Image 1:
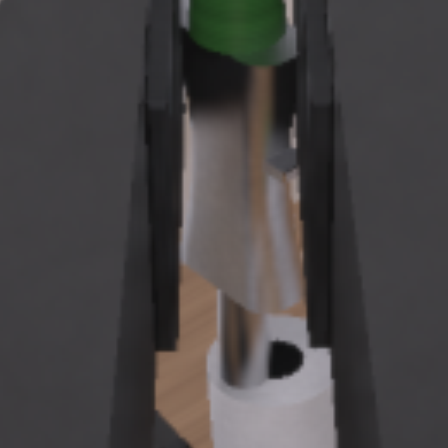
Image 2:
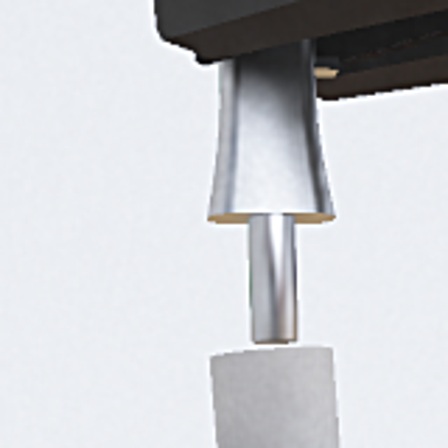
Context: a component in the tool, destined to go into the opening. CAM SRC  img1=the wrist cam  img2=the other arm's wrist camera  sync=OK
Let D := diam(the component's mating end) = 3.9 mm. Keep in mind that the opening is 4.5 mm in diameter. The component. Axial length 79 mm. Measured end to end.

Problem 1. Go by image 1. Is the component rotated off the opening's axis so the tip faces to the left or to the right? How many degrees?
2° left
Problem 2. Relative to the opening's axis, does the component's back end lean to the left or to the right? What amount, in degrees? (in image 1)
2° right
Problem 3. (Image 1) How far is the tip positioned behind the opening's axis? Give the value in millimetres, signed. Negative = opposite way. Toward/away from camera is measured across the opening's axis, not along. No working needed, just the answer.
-1.9
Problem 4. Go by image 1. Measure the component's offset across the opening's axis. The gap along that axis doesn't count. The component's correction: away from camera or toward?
Away from the camera.
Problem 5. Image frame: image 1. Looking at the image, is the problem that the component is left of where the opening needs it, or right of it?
It's left of it.
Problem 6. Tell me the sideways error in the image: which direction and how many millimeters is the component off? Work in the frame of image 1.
Left, 2.3 mm
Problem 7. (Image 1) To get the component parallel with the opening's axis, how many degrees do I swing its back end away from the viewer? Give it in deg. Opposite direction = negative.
2
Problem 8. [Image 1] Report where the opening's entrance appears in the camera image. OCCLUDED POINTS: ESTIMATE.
(274, 359)
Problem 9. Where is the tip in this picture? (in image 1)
(245, 372)
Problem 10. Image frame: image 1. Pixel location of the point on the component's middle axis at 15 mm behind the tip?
(241, 214)
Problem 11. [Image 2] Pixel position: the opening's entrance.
(270, 353)
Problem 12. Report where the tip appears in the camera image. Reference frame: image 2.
(274, 342)
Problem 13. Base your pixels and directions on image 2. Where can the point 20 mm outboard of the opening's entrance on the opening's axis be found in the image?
(251, 108)
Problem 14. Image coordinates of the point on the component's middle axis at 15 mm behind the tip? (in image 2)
(269, 155)
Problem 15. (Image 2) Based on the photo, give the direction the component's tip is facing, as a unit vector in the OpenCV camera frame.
[0.03, 1.00, 0.07]
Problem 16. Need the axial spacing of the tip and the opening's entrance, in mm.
0.6
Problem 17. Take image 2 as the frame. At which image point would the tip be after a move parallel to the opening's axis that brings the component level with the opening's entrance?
(275, 350)
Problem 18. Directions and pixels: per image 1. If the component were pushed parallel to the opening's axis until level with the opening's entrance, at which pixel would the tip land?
(245, 378)
